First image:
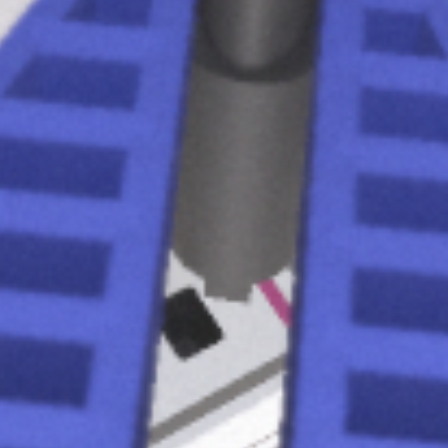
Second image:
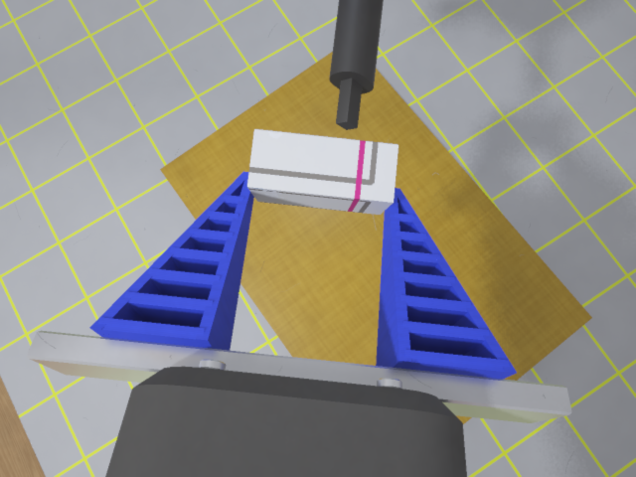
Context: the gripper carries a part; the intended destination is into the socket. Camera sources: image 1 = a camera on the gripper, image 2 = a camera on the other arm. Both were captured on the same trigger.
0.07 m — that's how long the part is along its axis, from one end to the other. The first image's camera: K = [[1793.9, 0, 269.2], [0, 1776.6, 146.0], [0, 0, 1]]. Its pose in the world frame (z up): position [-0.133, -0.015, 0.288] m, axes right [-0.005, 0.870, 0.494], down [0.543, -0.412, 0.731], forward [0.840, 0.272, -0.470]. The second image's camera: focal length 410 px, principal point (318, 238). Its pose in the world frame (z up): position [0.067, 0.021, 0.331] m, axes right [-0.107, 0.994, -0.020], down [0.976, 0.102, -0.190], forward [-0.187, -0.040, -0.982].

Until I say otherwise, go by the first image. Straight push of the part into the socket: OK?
Not yet. Twist the part 40° counterclockwise, as seen from its back end. Shift the part 4 mm left and 2 mm to the near side. Then guide it straight in.
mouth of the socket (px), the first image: (186, 322)
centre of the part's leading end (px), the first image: (230, 273)
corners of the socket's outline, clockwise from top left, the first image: (145, 308), (191, 283), (227, 337), (181, 363)
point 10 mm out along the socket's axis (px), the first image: (187, 280)
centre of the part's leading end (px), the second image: (346, 126)
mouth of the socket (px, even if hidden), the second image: (329, 149)
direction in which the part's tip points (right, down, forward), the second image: [-0.12, 0.99, -0.10]
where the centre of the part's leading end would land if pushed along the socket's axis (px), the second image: (344, 150)
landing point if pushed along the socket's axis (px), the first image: (228, 305)
